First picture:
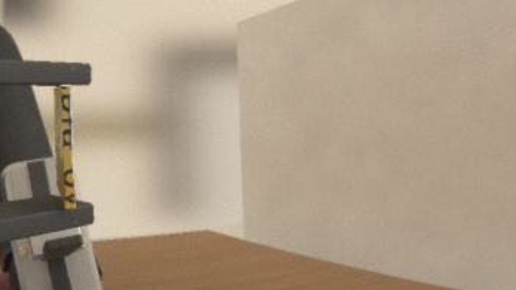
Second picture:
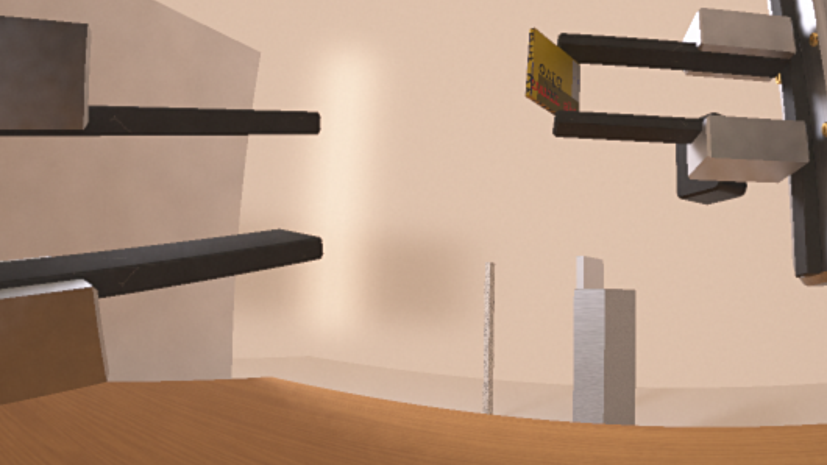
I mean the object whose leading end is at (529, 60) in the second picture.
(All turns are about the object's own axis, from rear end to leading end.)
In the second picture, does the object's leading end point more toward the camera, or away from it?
toward
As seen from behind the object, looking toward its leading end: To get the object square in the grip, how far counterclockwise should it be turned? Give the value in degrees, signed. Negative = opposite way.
-1
